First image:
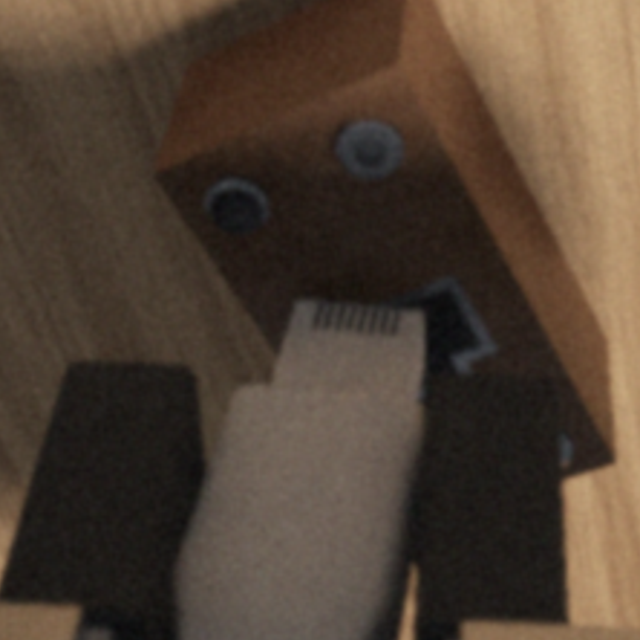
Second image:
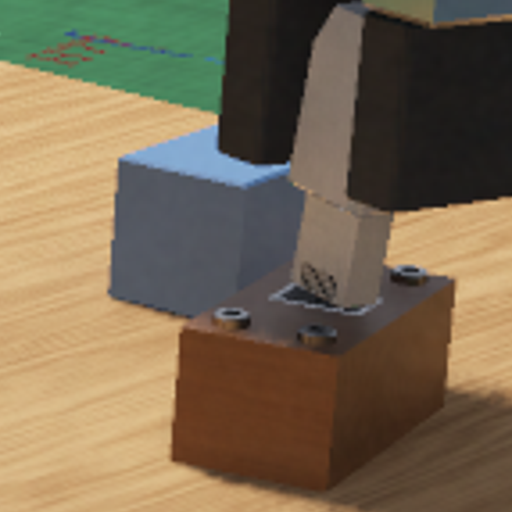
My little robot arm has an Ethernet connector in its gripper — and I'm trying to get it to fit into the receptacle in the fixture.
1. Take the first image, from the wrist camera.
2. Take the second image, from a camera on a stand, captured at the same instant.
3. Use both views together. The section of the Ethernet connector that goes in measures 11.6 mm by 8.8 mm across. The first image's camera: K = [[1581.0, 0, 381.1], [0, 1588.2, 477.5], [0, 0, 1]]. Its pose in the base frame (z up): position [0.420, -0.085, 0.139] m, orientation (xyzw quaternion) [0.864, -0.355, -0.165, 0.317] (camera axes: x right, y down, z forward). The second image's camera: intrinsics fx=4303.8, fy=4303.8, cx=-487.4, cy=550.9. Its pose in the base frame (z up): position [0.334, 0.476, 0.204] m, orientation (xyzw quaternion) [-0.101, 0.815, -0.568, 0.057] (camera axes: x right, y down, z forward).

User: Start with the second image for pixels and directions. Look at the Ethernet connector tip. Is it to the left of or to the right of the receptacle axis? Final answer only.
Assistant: right
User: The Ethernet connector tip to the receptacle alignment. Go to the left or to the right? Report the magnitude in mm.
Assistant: left, 1.0 mm
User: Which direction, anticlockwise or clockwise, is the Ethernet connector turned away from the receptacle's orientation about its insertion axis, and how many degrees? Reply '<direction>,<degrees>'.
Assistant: clockwise,28
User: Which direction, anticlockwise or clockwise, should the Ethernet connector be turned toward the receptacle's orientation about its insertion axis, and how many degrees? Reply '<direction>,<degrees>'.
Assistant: anticlockwise,28
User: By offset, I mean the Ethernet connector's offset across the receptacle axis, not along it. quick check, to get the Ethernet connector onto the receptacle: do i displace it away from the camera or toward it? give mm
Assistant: away from the camera, 4.5 mm
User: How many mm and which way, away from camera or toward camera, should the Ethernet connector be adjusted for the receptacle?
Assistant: 4.5 mm away from the camera.
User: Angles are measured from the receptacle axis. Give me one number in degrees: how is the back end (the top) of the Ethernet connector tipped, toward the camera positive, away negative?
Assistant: +2°
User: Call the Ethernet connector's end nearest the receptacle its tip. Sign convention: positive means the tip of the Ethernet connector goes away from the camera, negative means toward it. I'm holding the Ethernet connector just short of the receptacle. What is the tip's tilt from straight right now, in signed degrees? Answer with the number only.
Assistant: 2
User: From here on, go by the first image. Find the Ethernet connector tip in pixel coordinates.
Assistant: (361, 333)
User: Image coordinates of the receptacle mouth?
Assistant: (406, 339)
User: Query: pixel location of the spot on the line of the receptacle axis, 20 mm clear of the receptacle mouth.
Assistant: (394, 483)
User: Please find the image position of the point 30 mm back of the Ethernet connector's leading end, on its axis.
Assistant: (299, 574)
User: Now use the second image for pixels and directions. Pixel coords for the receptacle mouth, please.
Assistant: (325, 299)
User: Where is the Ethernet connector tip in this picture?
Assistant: (333, 293)
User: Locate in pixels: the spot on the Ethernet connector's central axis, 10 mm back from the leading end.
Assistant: (345, 229)
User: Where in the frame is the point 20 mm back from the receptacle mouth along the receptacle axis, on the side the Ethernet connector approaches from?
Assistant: (337, 168)
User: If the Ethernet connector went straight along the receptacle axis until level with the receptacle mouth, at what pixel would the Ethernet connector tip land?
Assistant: (331, 309)
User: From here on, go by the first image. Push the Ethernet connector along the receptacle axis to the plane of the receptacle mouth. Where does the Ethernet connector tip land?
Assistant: (363, 318)
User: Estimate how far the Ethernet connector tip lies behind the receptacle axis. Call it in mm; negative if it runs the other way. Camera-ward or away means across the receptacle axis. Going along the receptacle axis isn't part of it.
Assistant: -2.0
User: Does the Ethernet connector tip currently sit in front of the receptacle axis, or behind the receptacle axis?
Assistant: in front
